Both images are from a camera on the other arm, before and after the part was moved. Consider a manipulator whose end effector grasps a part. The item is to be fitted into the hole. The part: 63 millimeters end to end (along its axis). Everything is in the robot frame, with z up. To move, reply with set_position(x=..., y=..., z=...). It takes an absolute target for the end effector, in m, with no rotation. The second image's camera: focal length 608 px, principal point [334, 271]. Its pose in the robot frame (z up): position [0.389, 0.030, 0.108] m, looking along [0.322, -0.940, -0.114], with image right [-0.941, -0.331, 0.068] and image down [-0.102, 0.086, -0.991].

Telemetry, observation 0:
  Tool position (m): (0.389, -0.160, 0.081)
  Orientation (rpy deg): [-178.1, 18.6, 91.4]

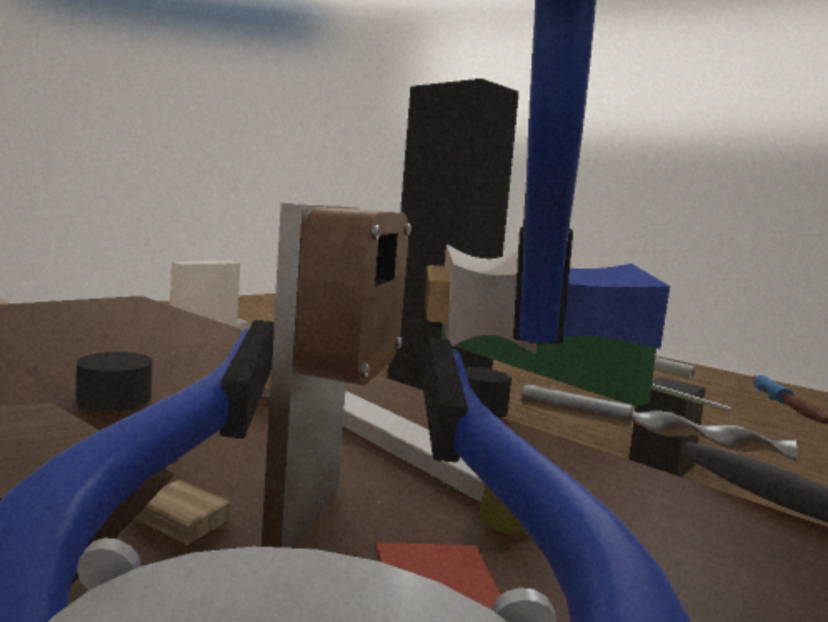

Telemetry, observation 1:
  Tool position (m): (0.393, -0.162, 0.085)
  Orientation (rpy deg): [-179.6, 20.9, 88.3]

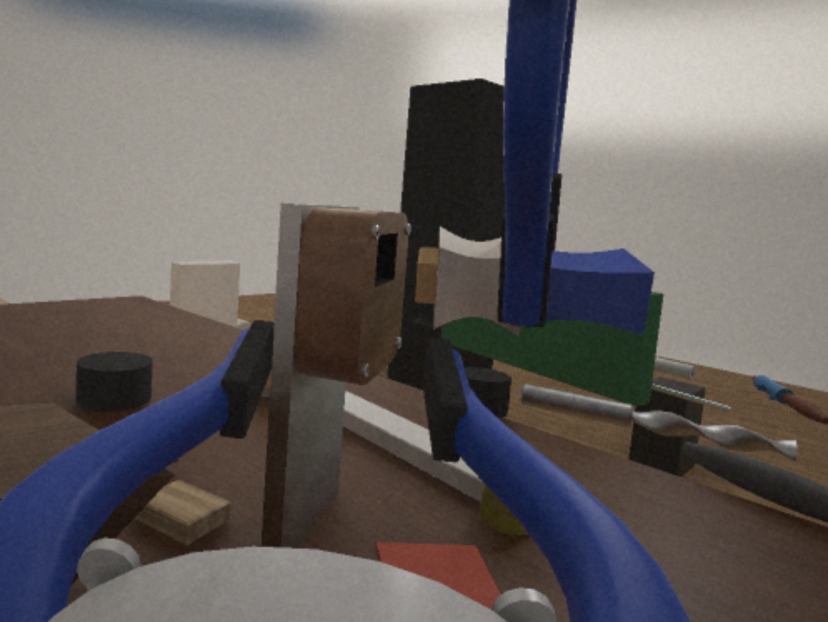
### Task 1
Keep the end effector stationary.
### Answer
set_position(x=0.393, y=-0.162, z=0.085)

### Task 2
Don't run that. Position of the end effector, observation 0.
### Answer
(0.389, -0.160, 0.081)

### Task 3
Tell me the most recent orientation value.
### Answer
[-179.6, 20.9, 88.3]
